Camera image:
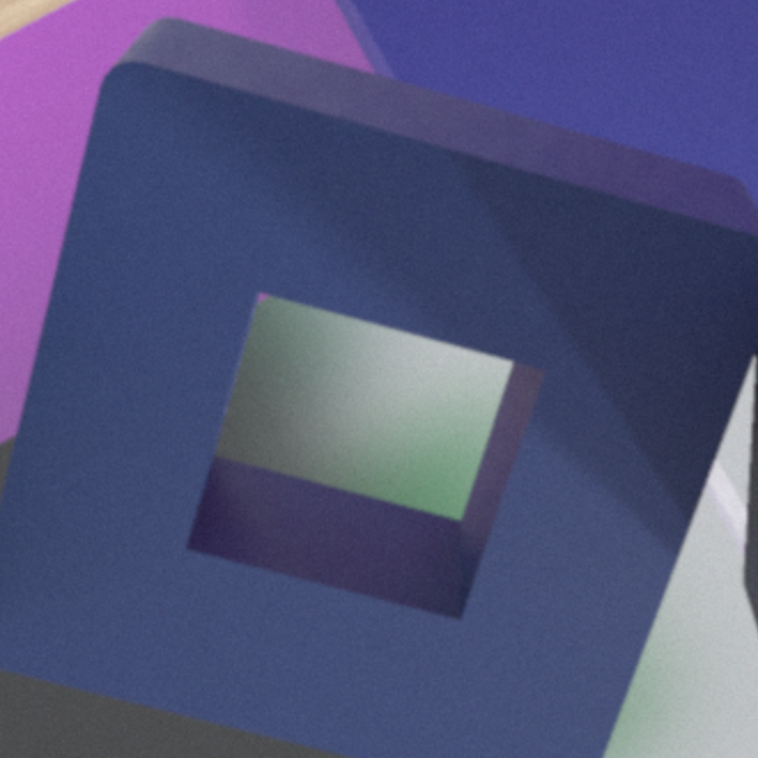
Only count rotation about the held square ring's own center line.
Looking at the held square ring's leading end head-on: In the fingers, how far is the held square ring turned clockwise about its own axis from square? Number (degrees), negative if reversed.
-16.4

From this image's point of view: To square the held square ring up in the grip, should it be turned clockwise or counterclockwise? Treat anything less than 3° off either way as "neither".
Counterclockwise

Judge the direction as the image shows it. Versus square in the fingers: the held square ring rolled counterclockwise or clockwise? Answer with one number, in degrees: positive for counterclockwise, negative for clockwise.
-16.4

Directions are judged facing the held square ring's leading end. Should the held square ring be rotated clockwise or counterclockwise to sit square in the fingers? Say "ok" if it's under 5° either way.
Clockwise
